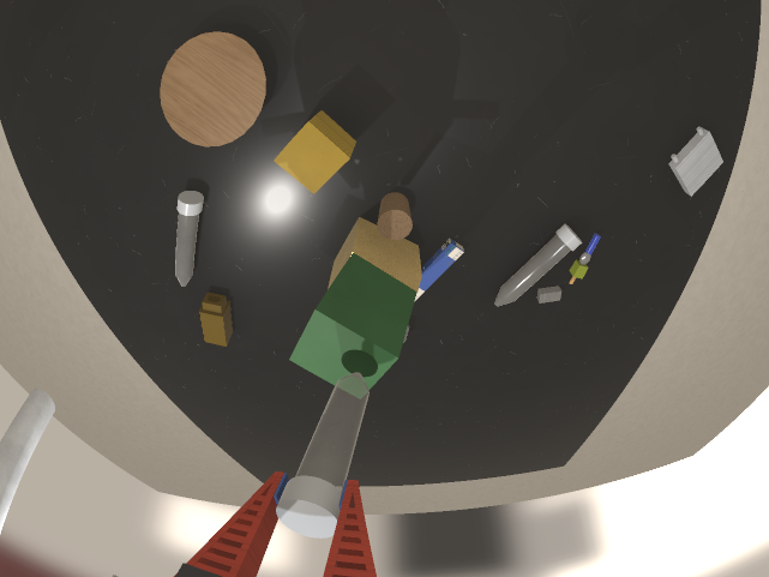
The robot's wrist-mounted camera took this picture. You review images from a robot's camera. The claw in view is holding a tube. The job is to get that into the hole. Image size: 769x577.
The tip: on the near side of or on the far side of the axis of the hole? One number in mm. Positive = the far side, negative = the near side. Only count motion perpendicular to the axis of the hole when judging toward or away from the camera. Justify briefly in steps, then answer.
Tip at (357, 375), hole at (359, 363)
Gap along the axis ≈ 6.4 mm
Pushed straight in, it lands at (360, 369)
Its miss has a component of 4.7 px to the far side
Scale that way ≈ 0.95 px/mm
Offset = 4.7 / 0.95 = 4.9 mm
=> 4.9

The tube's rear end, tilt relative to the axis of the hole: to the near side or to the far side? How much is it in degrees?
Near side, 19 degrees

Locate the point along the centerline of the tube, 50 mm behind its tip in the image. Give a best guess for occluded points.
(341, 419)

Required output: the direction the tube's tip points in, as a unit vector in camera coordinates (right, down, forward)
[0.05, -0.35, 0.93]

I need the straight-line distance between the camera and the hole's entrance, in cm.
23.5 cm

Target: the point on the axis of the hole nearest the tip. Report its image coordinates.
(356, 370)
